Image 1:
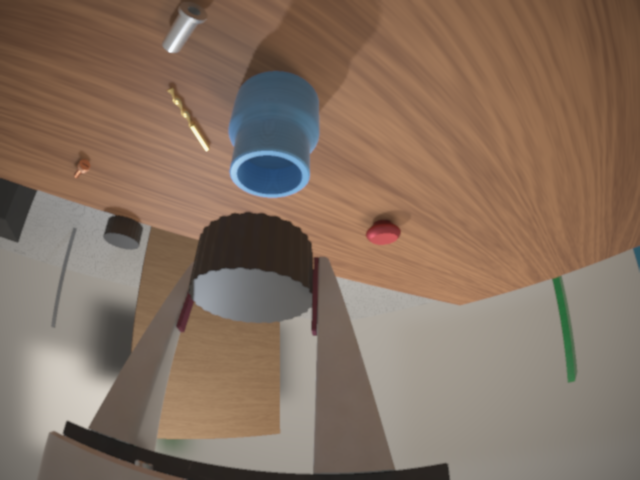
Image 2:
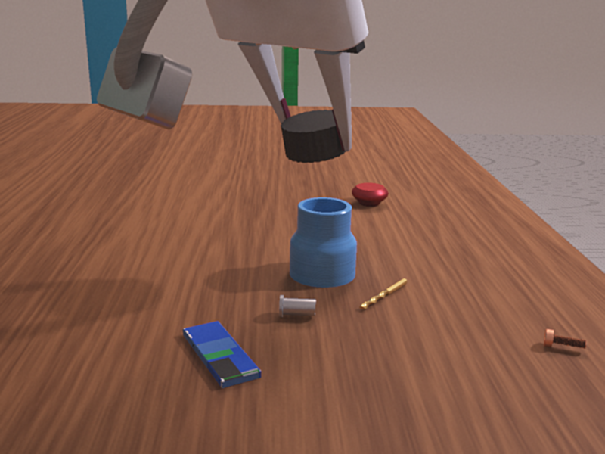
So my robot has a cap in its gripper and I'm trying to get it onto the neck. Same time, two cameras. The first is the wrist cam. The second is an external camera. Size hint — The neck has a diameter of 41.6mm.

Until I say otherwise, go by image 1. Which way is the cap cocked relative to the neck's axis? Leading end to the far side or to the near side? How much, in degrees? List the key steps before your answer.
If it were straight, the cap would be seen about 68° from end-on
It's seen about 56° from end-on
Its rear end leans 68 - 56 = 12° to the near side, so its leading end points to the far side
Final answer: 12 degrees to the far side
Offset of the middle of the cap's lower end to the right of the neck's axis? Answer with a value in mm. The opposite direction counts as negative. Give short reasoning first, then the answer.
Leading end at (255, 249), neck at (269, 176)
Gap along the axis ≈ 45.2 mm
Pushed straight on, it lands at (263, 163)
Its miss has a component of 7.3 px left
Scale that way ≈ 2.0 px/mm
Offset = 7.3 / 2.0 = 3.6 mm
Final answer: -3.6
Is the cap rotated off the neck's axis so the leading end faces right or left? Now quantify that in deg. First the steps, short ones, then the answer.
Leading end at (255, 249)
20 mm back along its center line: (251, 293)
If it were straight, that would be at (252, 297)
The difference has a component of 1.1 px left
At about 2.6 px/mm, that's 1.1 / 2.6 = 0.4 mm
Its rear end leans asin(0.4 / 20) = 1° that way, so its leading end points right
Final answer: 1 degree right
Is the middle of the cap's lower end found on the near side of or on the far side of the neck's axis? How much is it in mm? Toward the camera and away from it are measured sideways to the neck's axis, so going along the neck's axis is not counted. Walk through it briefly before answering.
Image 1: leading end at (255, 249), neck at (269, 176)
Image 2: leading end at (317, 150), neck at (324, 205)
Let g be the gap along the axis, d the offset away from image 1's camera, and s the offset to the right in image 1
s ≈ -3.7 mm
In image 1 it looks 30.1 mm out along the axis: 0.81 g + 0.59 d + 0.01 s = 30.1
In image 2 it looks -6.7 mm across the axis (right is positive): 0.83 d - 0.55 s = -6.7
Solving: g = 44.9 mm, d = -10.5 mm
Final answer: 10.5 mm to the near side
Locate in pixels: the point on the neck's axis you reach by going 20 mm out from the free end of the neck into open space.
(266, 210)
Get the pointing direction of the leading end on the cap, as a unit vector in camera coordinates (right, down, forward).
[-0.04, -0.81, 0.59]
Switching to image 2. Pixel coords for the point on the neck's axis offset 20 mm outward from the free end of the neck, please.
(325, 180)
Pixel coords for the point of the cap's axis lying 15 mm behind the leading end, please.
(314, 131)
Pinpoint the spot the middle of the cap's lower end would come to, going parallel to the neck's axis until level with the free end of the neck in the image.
(315, 208)
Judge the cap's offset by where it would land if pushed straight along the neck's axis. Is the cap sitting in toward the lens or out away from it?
in
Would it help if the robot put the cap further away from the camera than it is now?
Yes
